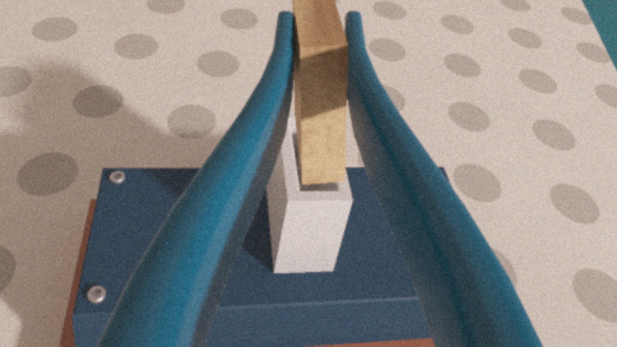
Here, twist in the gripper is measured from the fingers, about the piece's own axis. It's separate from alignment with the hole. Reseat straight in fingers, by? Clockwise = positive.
+6°

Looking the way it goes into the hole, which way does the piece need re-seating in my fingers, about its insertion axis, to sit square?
Clockwise

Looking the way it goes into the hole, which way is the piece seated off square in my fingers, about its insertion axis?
Counterclockwise

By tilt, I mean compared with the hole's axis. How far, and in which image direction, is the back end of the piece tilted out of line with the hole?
10° to the left

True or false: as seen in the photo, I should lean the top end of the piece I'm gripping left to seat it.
False

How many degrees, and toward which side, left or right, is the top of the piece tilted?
10 degrees, left

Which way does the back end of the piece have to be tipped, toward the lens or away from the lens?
Toward the lens

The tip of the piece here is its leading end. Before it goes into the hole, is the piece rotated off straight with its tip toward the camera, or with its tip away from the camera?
It's rotated with its tip toward the camera.

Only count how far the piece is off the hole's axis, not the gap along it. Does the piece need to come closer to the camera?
No.

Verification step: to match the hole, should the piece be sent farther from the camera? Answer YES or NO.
YES

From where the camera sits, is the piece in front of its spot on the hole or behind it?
in front

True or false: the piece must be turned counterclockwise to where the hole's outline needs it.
True

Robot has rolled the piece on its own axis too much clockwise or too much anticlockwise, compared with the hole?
clockwise
